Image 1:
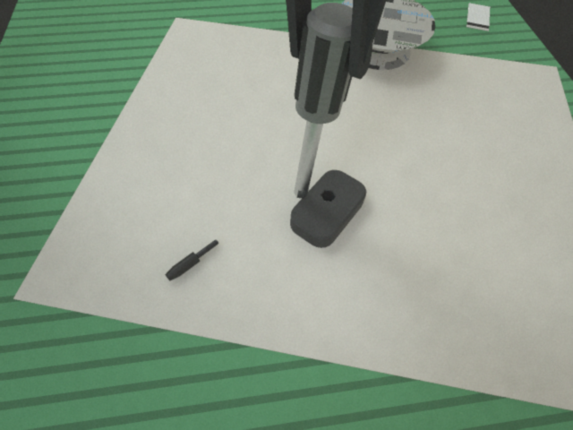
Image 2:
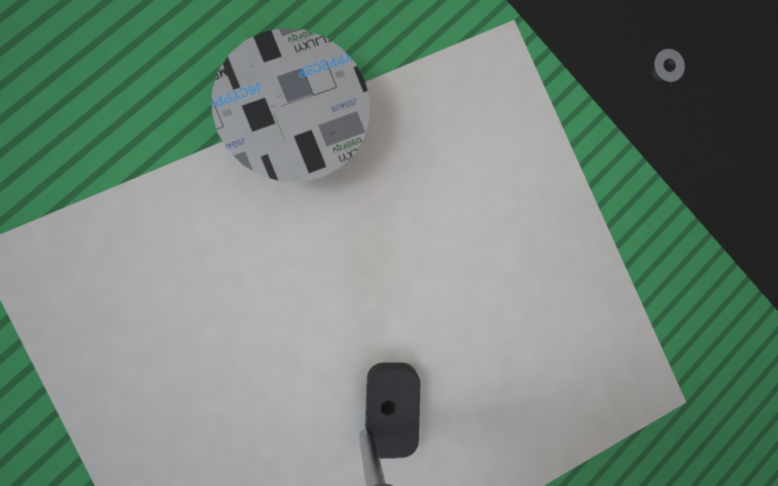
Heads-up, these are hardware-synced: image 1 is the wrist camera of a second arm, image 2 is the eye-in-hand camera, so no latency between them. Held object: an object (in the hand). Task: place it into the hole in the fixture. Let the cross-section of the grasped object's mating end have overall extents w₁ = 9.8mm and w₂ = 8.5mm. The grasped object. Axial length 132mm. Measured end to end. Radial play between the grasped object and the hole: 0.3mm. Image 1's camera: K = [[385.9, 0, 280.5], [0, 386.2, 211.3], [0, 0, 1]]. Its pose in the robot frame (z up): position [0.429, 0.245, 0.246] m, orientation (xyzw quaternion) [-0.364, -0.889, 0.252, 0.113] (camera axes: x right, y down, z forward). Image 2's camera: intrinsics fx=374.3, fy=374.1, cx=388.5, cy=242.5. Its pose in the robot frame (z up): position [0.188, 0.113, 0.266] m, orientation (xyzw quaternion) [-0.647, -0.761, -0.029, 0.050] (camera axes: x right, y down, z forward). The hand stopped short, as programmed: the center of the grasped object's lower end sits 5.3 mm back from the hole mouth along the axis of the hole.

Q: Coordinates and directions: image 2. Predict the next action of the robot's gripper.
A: Tilt the object's tail end 2.4 degrees left and 2.8 degrees to the far side, pivoting on its leading end. Twist it 2.3 degrees clockwise, as seen from its tail end. Move the object 17.6 mm right and 11.4 mm to the near side. Then push it straight in.
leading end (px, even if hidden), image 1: [300, 194]
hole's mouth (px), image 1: [328, 195]
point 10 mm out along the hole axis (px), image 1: [330, 187]
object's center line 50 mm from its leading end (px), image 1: [310, 145]
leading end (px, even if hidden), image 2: [366, 435]
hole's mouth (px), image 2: [388, 408]
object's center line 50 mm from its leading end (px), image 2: [374, 476]
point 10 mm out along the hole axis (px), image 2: [390, 414]
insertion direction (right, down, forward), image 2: [-0.11, 0.02, 0.99]
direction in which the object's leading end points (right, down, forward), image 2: [-0.15, 0.07, 0.99]
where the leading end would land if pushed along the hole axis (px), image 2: [365, 431]
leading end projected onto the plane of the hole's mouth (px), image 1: [300, 198]

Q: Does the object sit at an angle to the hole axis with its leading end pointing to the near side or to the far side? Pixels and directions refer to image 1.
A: near side

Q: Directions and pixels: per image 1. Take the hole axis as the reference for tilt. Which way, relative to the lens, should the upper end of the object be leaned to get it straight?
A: Toward the lens
